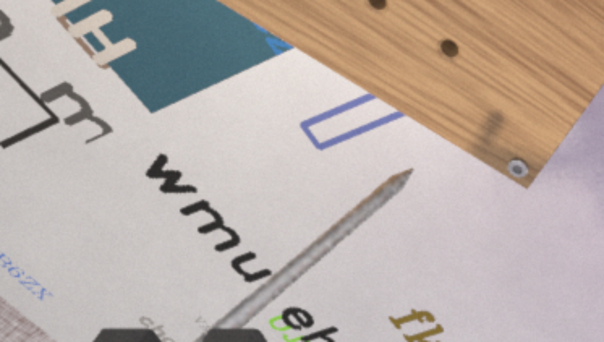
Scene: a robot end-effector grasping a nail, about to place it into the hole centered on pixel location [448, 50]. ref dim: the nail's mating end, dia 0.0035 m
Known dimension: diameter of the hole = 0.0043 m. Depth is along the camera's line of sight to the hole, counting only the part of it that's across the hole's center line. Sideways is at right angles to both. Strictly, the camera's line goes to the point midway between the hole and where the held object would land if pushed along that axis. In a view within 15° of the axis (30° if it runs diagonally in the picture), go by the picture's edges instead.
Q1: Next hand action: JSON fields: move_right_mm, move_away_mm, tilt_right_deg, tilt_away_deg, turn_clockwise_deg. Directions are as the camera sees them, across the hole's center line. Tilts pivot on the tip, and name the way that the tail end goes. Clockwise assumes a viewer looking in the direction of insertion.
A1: {"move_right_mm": -5.8, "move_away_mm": -6.1, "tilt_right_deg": 16, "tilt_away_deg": -15, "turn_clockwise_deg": 0}
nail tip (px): (412, 168)
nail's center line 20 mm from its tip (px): (347, 224)
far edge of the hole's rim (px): (445, 56)
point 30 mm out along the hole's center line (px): (408, 117)
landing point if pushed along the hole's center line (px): (459, 83)
